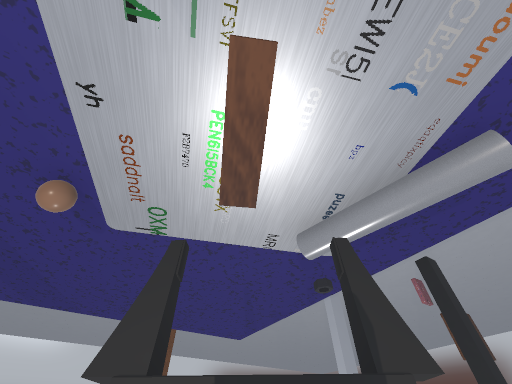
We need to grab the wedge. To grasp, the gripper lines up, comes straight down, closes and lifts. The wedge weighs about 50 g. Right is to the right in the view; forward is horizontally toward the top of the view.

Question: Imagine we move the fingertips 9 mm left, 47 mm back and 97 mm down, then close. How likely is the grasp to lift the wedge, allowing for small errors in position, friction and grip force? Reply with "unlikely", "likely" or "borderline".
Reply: unlikely

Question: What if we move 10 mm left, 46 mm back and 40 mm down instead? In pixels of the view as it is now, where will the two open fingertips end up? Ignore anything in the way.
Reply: [195, 233] and [295, 232]

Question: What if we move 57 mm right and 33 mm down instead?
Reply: [283, 200] and [405, 198]

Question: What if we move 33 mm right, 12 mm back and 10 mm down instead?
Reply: [246, 240] and [375, 238]

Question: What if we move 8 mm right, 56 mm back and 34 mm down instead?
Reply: [218, 246] and [316, 244]
